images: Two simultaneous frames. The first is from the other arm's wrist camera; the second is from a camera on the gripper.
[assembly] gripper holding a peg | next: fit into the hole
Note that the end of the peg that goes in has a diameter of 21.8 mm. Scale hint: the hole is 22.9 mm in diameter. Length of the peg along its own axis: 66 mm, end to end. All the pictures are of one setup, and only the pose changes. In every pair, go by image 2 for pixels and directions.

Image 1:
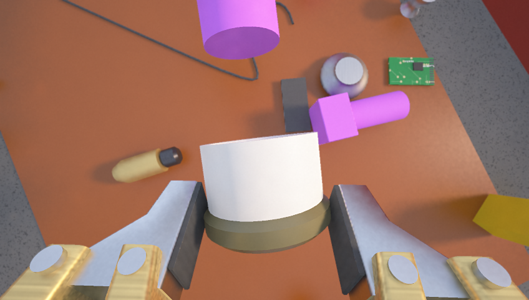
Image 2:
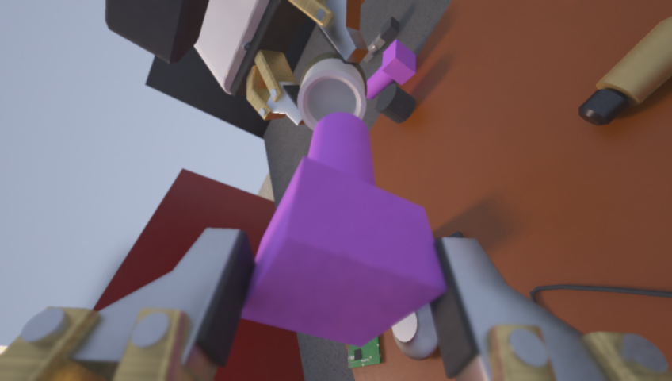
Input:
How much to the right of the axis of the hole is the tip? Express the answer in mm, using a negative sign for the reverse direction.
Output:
5.2
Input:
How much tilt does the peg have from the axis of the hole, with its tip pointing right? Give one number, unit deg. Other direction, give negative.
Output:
0
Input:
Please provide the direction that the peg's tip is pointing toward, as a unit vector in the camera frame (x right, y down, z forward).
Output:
[0.04, -0.64, 0.77]

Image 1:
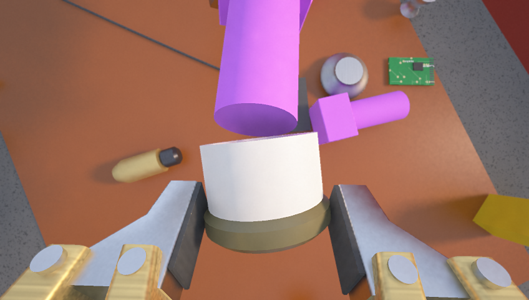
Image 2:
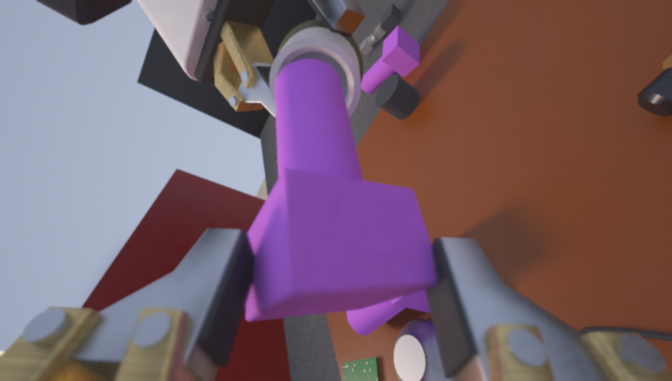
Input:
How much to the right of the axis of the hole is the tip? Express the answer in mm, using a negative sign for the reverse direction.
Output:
-2.1
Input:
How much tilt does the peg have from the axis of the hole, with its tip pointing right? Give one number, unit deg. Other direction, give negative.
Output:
-16
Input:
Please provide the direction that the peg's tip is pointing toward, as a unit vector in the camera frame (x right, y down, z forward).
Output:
[-0.14, -0.86, 0.49]

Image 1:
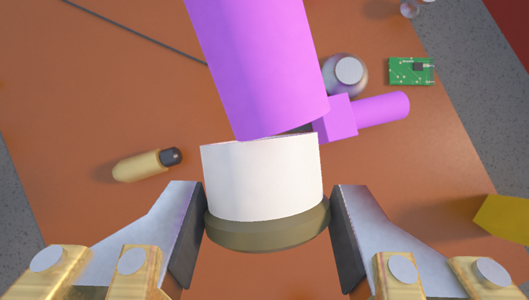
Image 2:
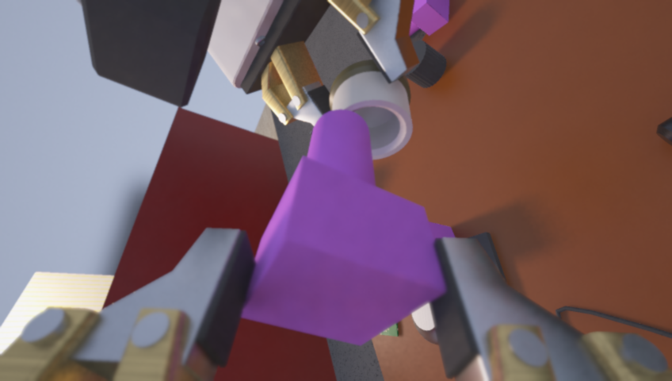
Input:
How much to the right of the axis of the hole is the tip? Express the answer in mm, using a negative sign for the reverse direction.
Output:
-11.6
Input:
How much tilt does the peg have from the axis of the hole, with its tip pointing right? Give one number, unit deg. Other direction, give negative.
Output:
-1
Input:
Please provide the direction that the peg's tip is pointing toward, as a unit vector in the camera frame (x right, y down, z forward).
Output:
[0.04, -0.65, 0.76]
